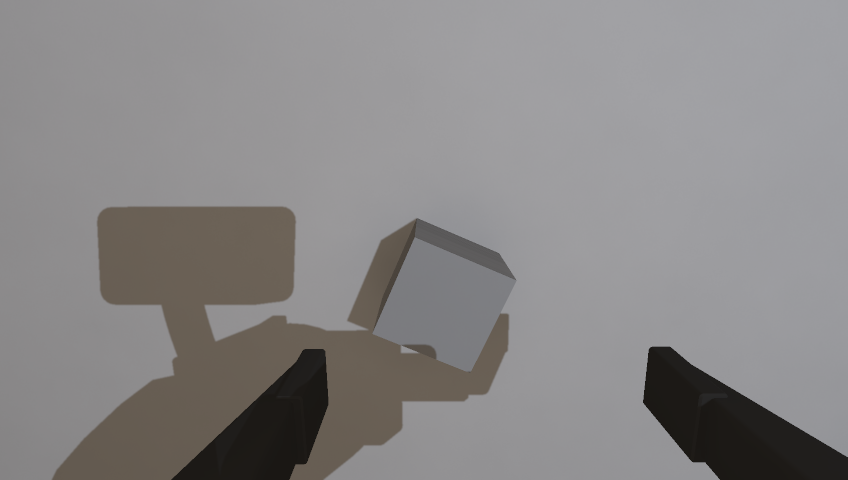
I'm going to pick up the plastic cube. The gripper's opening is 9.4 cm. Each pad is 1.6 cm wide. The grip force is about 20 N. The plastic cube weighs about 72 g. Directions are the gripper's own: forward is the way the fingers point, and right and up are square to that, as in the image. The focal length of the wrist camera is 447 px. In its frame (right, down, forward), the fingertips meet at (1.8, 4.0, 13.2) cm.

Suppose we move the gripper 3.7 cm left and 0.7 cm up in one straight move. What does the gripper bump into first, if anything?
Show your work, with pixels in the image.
Path of the gripper's tip: (485, 376) to (360, 355)
Height above the table: 8.9 cm to 8.9 cm
Nothing is in the way.
Answer: Nothing
